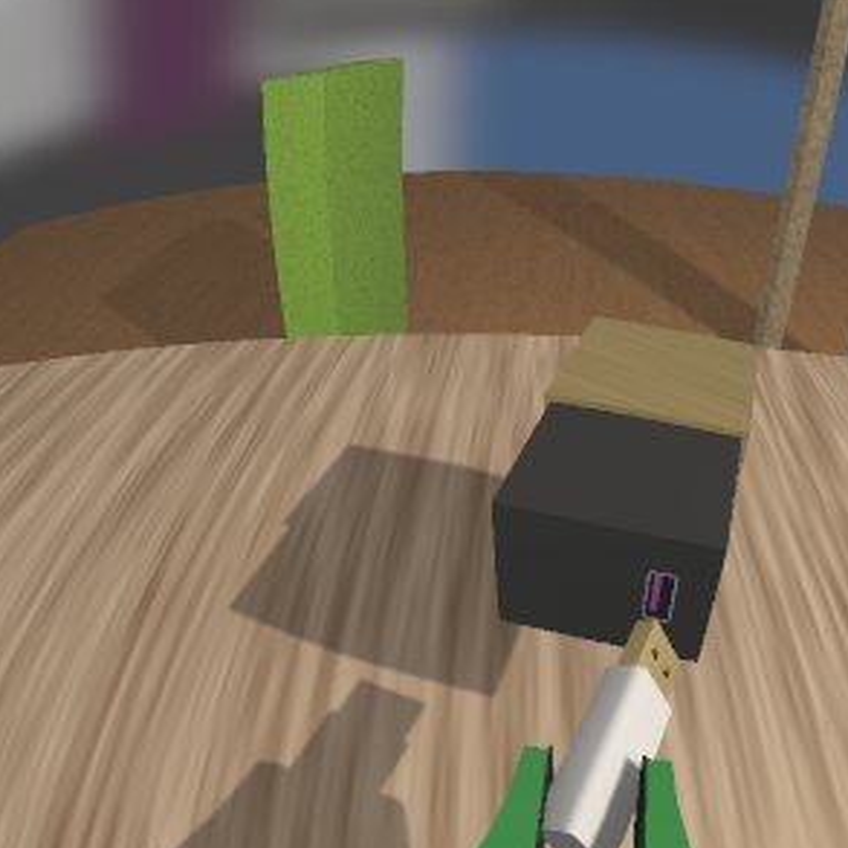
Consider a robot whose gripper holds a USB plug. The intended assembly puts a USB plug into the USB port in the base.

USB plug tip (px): (659, 642)
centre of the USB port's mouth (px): (659, 597)
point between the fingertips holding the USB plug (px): (596, 768)
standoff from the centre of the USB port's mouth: 0.7 cm
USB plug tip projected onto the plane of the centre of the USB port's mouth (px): (665, 613)
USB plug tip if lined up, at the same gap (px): (652, 625)

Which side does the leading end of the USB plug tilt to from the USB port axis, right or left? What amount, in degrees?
right, 8°

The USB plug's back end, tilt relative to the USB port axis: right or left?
left

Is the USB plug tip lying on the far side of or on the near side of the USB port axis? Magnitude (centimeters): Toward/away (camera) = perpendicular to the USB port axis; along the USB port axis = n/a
far side, 0.4 cm

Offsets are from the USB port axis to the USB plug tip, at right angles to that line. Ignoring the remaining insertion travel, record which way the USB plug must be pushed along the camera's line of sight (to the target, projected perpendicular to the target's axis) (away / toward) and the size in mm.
Toward, 4 mm

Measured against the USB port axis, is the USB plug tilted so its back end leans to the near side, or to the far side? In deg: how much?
0°

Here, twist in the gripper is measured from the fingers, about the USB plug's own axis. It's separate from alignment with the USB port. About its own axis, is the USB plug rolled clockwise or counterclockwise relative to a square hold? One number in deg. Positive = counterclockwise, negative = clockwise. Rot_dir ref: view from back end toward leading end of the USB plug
31

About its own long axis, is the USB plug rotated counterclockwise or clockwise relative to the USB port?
counterclockwise

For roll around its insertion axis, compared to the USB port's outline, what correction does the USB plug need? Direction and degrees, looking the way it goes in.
Clockwise 31°

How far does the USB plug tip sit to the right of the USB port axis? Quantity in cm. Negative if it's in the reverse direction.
0.2

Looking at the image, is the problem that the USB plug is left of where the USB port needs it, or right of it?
It's right of it.
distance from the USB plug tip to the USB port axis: 0.5 cm
